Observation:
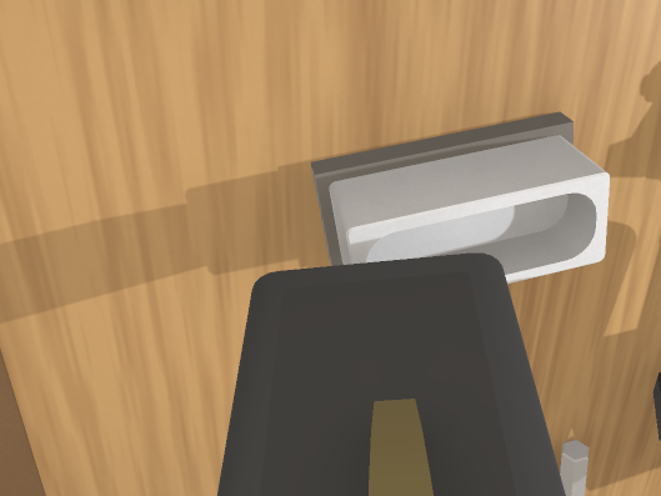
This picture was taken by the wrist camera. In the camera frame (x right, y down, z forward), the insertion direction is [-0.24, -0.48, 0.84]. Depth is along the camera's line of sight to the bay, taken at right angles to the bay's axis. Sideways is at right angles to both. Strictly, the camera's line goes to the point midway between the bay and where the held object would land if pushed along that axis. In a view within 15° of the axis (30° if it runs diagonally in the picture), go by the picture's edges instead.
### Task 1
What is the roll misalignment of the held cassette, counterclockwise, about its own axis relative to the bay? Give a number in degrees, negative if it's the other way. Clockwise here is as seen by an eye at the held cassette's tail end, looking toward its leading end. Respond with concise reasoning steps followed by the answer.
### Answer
Across its leading end, its midline runs from [256, 300] to [500, 277]
Matched to the bay, that would run from [257, 301] to [500, 276]
So it's rolled about 1° clockwise
Answer: -1

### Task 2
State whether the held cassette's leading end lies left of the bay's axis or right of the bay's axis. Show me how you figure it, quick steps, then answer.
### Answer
Leading end at [378, 289], bay at [484, 247]
Gap along the axis ≈ 5.4 mm
Pushed straight in, it lands at [372, 272]
Its miss has a component of 111.2 px left
Scale that way ≈ 5.4 px/mm
Offset = 111.2 / 5.4 = 20.6 mm
Answer: left

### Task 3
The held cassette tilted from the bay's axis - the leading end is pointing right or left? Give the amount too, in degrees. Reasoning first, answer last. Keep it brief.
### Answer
Leading end at [378, 289]
20 mm back along its center line: [383, 378]
If it were straight, that would be at [407, 362]
The difference has a component of 30.0 px left
At about 6.58 px/mm, that's 30.0 / 6.58 = 4.6 mm
Its tail end leans asin(4.6 / 20) = 13° that way, so its leading end points right
Answer: right, 13 degrees

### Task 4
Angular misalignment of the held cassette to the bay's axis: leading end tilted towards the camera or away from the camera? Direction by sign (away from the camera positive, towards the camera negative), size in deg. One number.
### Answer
-3

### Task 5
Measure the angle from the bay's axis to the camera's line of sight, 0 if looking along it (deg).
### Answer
37 degrees

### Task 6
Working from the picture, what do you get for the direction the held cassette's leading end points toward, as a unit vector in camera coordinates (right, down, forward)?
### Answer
[-0.05, -0.62, 0.78]

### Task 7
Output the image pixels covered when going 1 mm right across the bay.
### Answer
5.3

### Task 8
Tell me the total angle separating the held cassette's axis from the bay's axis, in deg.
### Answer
14 degrees
